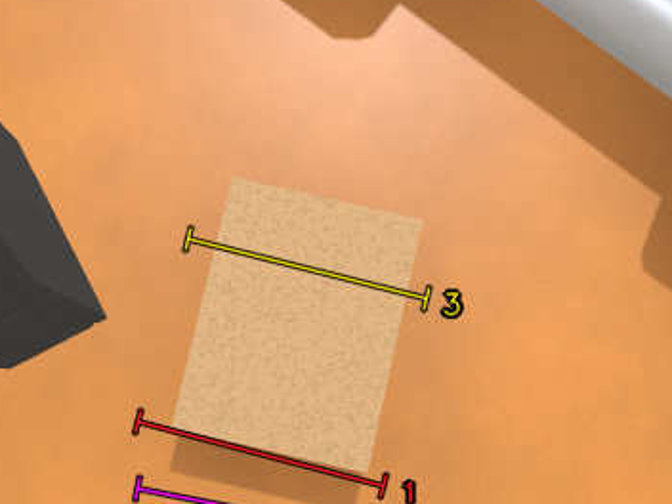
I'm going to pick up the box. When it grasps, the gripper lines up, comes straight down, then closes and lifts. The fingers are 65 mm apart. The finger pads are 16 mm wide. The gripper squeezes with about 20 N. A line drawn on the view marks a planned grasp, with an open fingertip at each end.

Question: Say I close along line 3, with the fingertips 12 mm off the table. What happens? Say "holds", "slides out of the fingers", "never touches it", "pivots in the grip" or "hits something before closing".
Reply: holds
